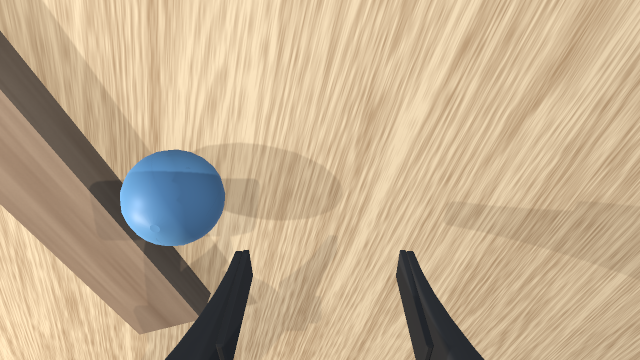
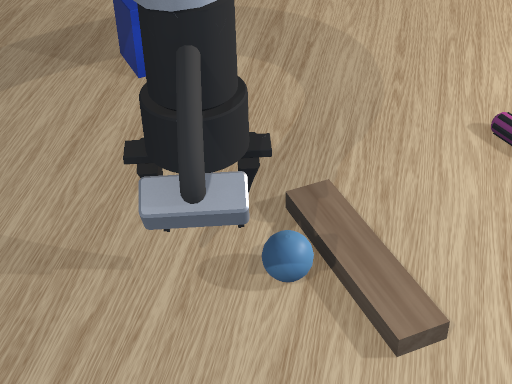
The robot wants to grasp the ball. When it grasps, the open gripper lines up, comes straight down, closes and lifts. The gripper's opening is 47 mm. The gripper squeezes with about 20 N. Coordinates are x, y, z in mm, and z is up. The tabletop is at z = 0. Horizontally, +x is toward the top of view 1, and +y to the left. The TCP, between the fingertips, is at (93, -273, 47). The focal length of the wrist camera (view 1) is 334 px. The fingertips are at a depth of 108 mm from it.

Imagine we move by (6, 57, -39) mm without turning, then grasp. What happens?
It's held firmly, and lifts cleanly.

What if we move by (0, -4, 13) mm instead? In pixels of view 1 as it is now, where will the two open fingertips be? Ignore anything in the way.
(256, 294) and (419, 295)

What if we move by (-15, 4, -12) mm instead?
(251, 268) and (376, 268)

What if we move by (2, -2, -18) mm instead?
(266, 220) and (395, 220)

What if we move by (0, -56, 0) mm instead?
(424, 263) and (572, 264)
